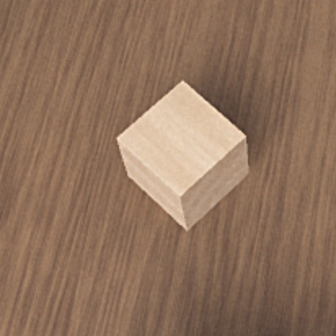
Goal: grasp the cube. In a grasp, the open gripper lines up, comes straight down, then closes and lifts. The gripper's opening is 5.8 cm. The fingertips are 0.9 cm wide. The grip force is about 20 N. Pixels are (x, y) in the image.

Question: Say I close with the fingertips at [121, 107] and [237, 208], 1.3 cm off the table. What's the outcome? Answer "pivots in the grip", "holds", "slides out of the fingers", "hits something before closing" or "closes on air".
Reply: holds
